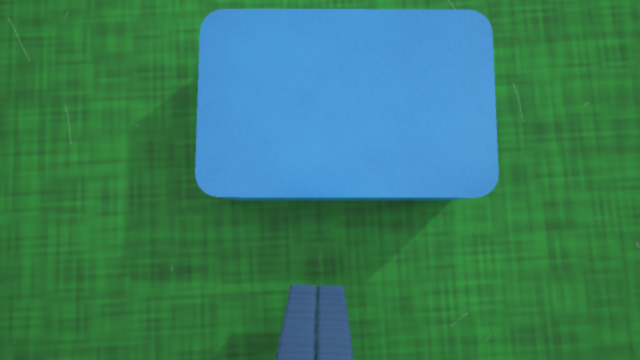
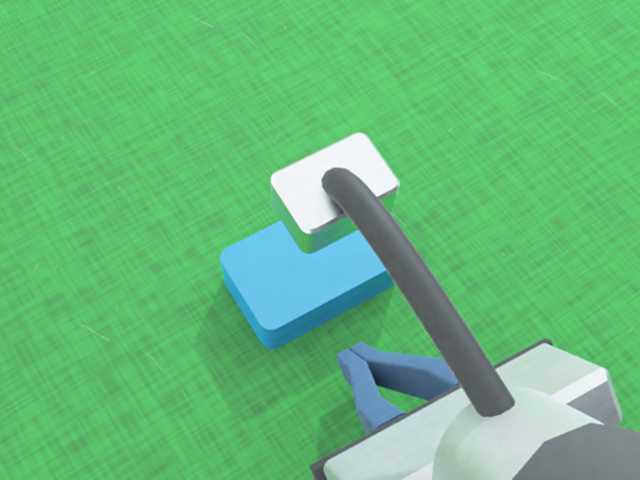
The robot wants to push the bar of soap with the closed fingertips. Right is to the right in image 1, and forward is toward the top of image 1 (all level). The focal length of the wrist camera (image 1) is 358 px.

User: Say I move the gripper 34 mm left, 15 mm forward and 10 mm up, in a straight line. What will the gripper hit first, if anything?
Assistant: Nothing
